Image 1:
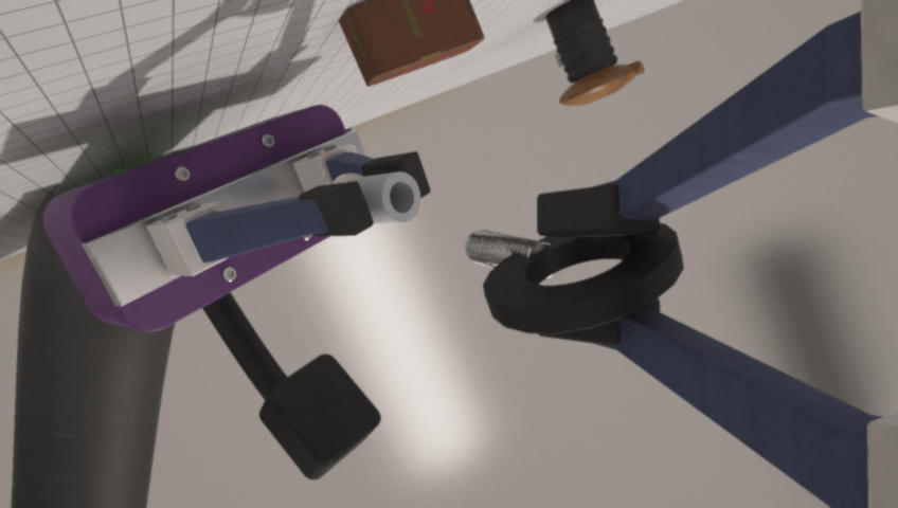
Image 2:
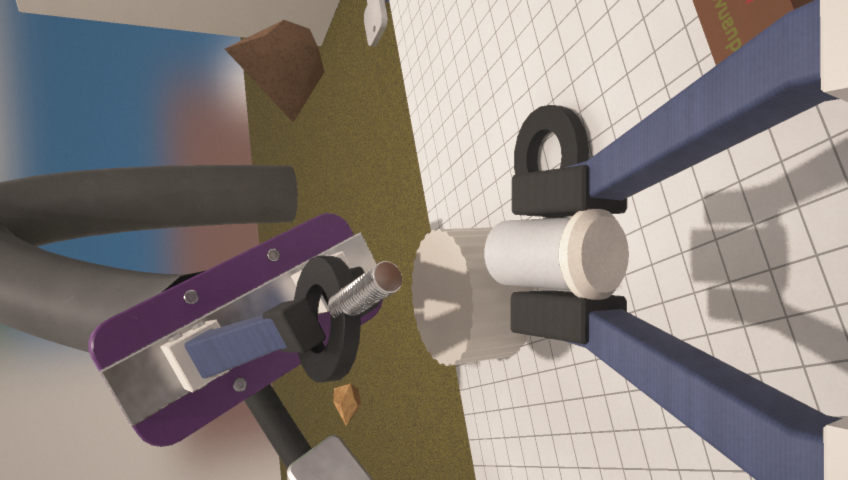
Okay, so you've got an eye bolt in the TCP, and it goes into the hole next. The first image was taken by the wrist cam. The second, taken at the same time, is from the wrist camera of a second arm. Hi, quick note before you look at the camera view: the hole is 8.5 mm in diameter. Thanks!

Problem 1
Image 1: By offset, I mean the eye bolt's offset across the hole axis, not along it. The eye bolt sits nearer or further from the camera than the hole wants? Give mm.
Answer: Nearer, 1 mm.
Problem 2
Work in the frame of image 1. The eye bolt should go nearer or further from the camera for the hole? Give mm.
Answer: Further, 1 mm.
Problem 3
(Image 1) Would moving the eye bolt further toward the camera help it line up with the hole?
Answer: No
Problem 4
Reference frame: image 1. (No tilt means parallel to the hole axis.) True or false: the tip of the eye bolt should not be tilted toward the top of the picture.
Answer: True
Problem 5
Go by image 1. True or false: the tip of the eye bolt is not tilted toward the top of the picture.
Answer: False
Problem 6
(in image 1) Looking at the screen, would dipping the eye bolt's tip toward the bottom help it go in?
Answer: Yes
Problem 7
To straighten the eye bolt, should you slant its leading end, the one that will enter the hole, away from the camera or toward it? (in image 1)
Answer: toward
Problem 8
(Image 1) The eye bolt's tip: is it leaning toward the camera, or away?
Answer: away
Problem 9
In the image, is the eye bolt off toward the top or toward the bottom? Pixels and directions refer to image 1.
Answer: Bottom
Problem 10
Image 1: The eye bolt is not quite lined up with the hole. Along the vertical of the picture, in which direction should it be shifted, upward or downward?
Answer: Upward
